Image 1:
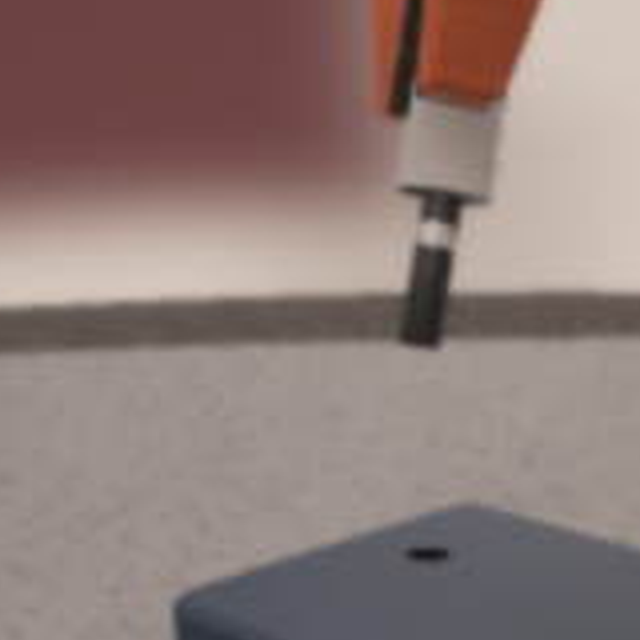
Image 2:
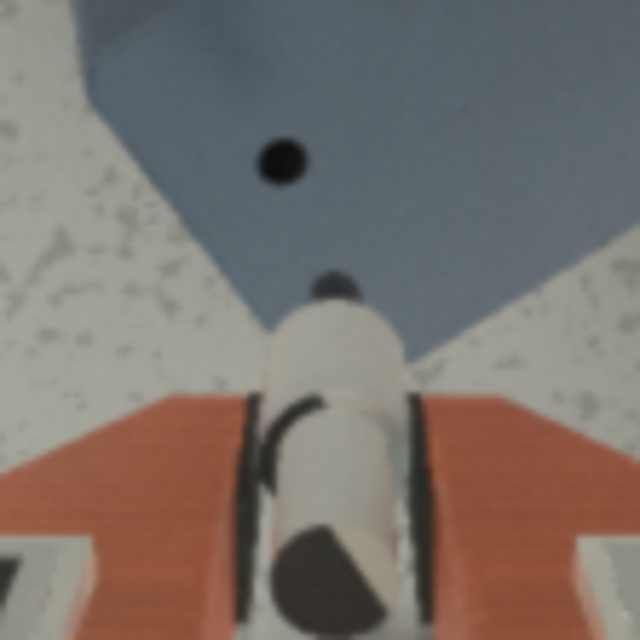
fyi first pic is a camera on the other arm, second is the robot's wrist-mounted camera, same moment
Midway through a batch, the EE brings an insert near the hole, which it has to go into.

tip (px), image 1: (418, 347)
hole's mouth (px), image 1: (428, 554)
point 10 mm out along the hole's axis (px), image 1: (428, 452)
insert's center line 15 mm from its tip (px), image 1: (445, 187)
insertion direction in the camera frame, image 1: [0.00, 0.93, 0.38]
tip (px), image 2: (334, 296)
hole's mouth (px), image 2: (282, 162)
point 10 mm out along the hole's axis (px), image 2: (305, 219)
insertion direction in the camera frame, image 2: [-0.20, -0.49, 0.85]
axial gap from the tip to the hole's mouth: 20.1 mm
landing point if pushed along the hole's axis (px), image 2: (285, 173)
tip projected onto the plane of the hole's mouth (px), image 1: (419, 556)

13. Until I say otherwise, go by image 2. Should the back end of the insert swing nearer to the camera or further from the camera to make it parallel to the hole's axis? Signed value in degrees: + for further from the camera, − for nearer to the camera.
16

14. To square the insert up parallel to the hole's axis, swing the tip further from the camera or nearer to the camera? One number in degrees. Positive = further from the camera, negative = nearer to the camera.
-16

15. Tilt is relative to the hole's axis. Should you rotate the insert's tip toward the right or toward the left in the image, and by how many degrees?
Toward the left, 7°

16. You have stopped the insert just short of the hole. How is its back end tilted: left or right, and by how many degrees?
Left, 7°

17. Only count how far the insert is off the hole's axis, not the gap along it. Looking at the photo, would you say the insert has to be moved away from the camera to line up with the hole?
No

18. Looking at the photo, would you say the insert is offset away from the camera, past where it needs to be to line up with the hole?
Yes
